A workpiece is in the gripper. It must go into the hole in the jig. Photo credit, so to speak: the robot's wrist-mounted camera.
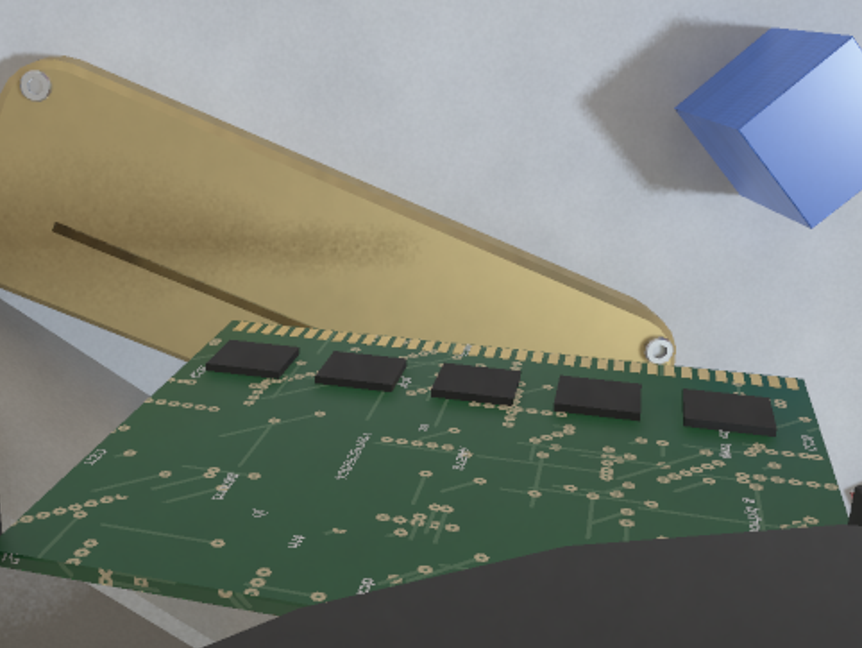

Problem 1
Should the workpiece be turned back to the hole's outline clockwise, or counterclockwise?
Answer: clockwise
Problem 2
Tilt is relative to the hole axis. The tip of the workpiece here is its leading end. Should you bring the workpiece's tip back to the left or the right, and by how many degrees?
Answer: The left, 18°
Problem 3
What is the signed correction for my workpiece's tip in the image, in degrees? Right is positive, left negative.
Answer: -18°
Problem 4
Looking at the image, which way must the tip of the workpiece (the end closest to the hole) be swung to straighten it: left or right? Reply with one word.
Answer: left
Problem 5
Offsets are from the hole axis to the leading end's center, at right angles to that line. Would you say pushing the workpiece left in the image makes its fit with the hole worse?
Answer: No
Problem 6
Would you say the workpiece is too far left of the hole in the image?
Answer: No
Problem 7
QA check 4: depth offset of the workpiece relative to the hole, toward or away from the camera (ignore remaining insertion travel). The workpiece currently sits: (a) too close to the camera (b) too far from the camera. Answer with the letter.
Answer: a
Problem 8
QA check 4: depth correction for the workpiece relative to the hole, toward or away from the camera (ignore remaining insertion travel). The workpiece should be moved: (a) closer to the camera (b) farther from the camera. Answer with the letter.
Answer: b
